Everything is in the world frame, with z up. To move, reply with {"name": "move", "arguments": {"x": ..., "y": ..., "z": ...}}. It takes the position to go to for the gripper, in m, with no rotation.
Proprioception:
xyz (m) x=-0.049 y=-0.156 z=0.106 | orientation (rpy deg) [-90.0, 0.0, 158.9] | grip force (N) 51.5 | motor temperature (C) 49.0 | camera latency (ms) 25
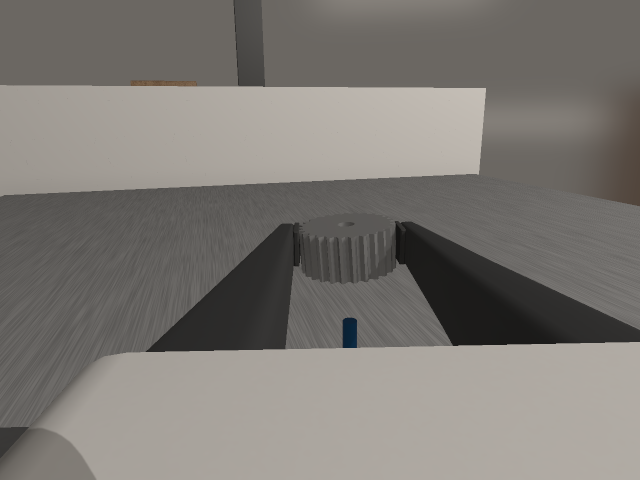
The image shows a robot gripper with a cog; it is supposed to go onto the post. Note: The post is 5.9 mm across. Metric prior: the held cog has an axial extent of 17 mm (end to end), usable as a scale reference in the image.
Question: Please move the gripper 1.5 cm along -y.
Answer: {"name": "move", "arguments": {"x": -0.049, "y": -0.171, "z": 0.106}}

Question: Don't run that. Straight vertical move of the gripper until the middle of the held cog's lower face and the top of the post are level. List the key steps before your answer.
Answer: Now at x=-0.049 y=-0.156 z=0.106
Move by x=0.000 y=0.000 z=-0.023
x: -0.049 + 0.000 = -0.049
y: -0.156 + 0.000 = -0.156
z: 0.106 - 0.023 = 0.083
Answer: {"name": "move", "arguments": {"x": -0.049, "y": -0.156, "z": 0.083}}
